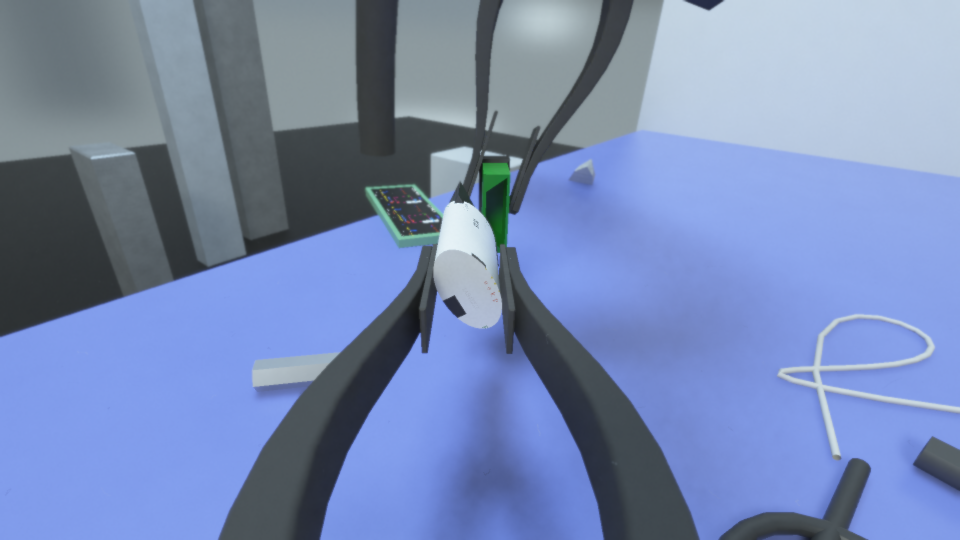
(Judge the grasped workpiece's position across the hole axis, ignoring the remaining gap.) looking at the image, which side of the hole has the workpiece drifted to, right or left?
left
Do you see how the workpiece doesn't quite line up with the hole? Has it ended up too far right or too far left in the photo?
It's ended up too far left.
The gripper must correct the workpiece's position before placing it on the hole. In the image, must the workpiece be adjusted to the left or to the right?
To the right
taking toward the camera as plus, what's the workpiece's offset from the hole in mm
+1 mm
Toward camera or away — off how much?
1 mm toward the camera.
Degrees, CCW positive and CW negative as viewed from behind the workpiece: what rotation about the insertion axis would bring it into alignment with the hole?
-29°
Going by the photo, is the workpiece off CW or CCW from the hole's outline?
It's off 29° CCW.
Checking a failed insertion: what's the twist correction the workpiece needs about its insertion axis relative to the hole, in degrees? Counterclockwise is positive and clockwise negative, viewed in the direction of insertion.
-29°
